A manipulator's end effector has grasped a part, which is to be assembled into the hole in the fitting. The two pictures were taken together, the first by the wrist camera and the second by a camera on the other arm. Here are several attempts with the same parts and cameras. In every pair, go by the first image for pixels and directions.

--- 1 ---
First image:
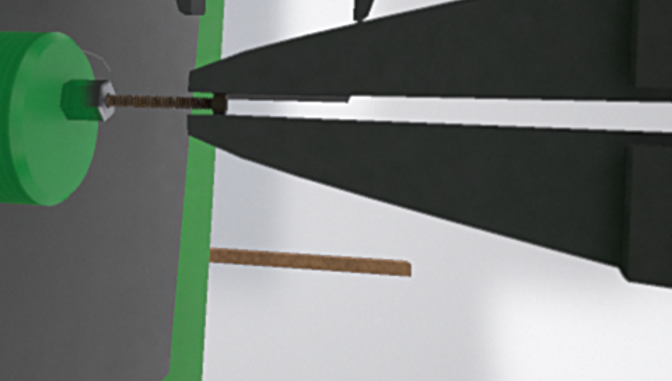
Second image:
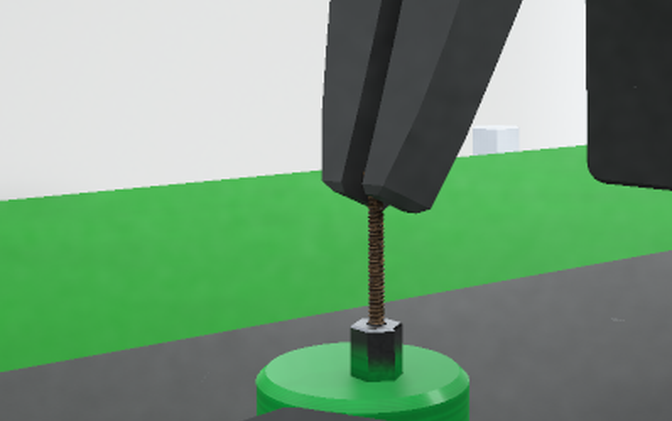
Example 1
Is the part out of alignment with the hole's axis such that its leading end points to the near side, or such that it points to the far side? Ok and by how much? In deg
0.0 degrees

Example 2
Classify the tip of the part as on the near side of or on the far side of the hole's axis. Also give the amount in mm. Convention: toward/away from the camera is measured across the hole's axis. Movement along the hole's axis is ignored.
0.0 mm

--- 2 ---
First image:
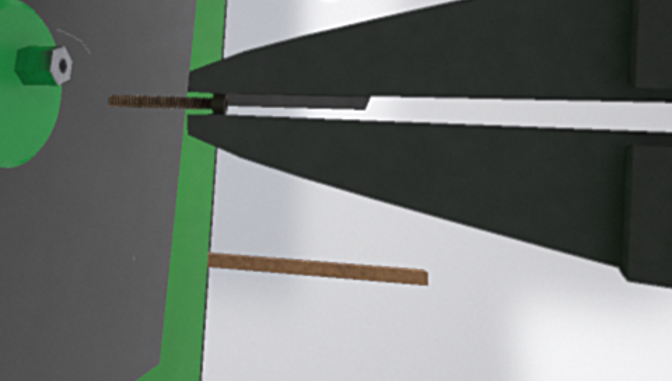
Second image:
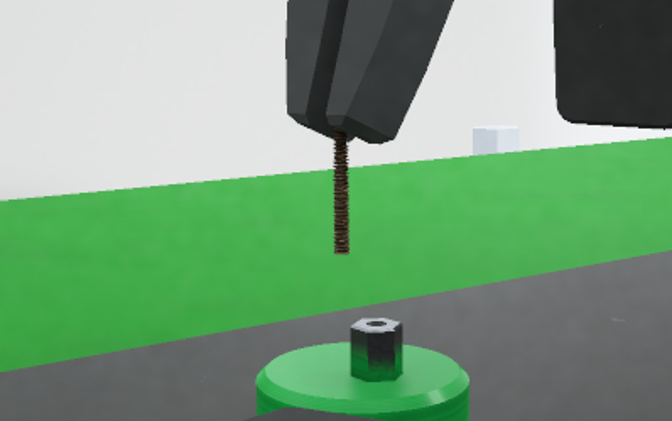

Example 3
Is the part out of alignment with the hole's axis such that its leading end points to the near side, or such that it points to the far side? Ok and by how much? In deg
0.0 degrees

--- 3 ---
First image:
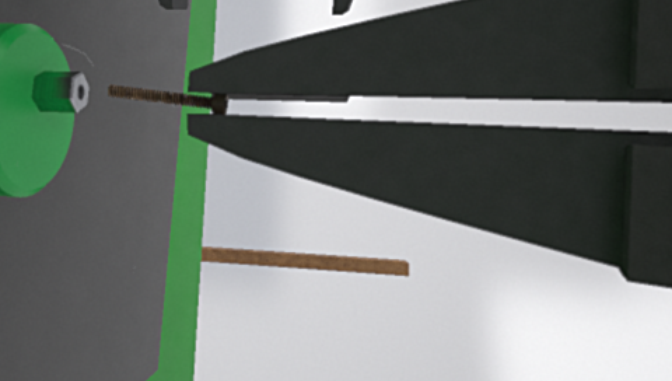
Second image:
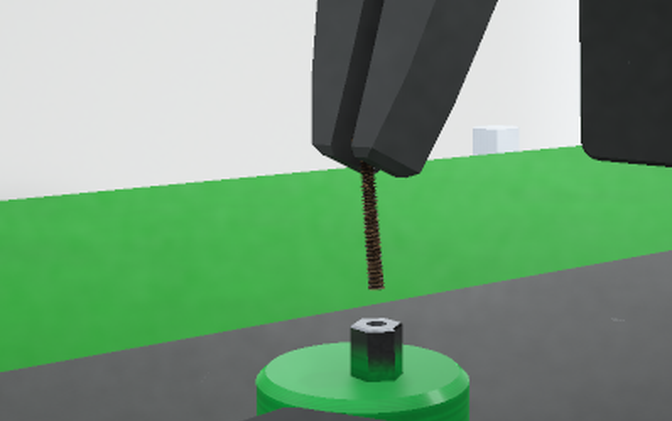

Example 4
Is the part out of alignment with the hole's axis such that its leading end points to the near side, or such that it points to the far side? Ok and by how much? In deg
0.2 degrees to the far side

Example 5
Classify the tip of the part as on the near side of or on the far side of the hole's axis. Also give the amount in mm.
0.8 mm to the far side

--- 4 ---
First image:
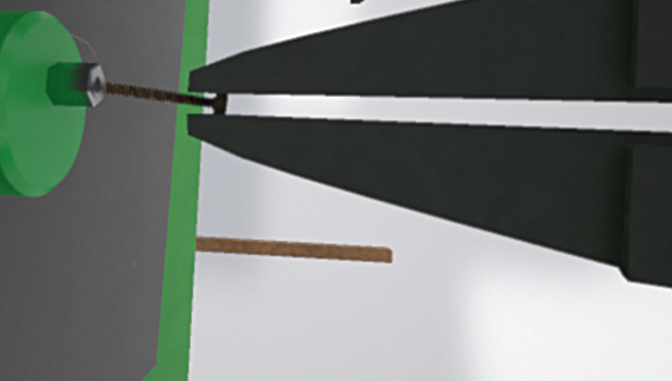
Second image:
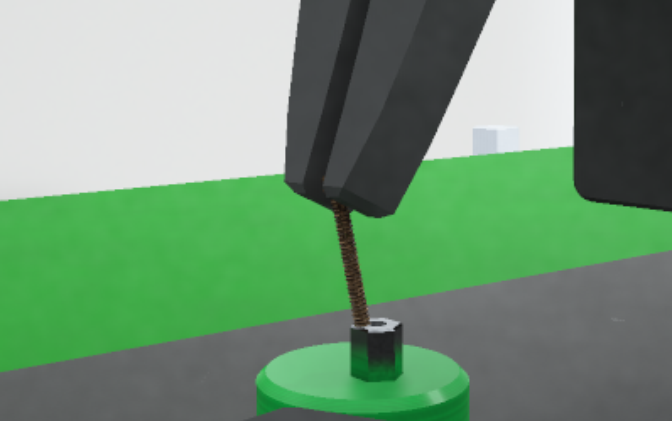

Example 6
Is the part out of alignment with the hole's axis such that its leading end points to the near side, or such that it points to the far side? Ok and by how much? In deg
7.6 degrees to the near side

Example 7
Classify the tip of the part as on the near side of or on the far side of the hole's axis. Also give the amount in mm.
3.3 mm to the far side

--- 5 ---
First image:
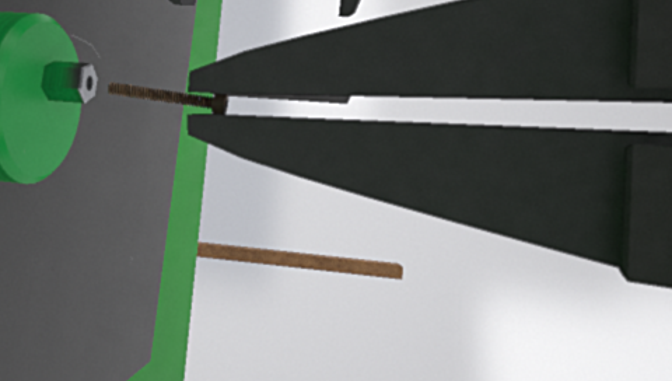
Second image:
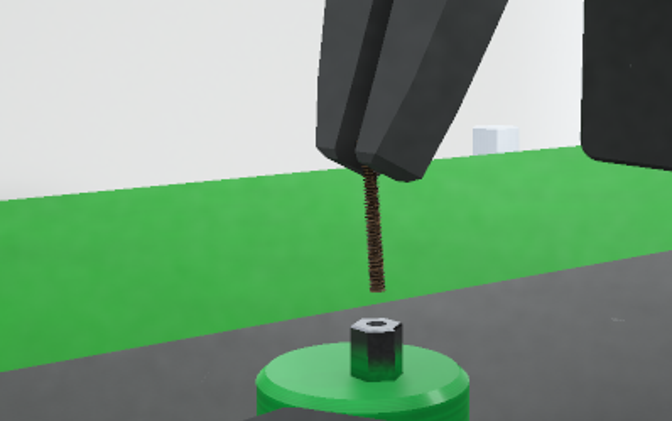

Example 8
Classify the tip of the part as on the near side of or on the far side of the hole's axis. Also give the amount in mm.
1.3 mm to the near side

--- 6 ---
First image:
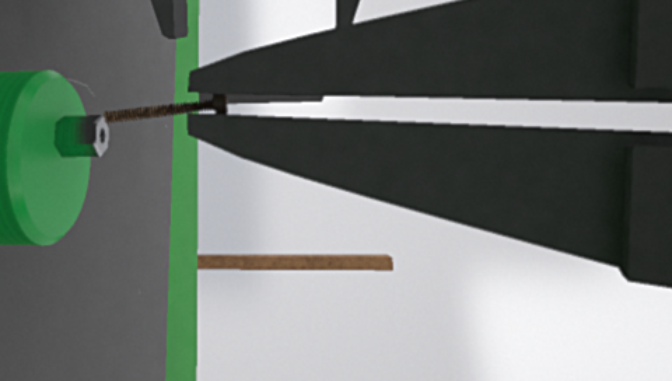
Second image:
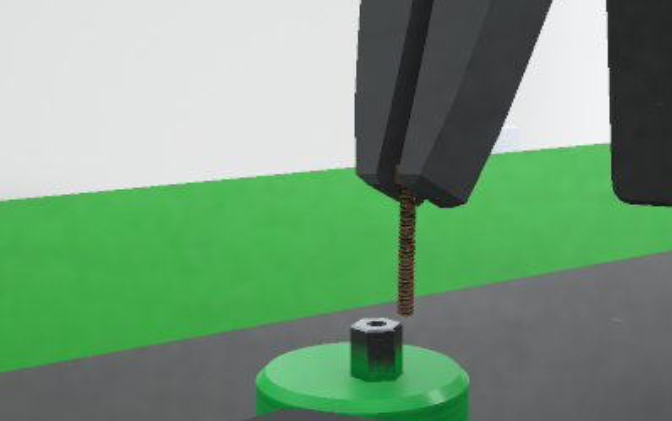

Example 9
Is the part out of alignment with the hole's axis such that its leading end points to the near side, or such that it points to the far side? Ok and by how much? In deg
5.2 degrees to the near side

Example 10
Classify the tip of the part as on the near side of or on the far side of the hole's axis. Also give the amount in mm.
3.1 mm to the near side
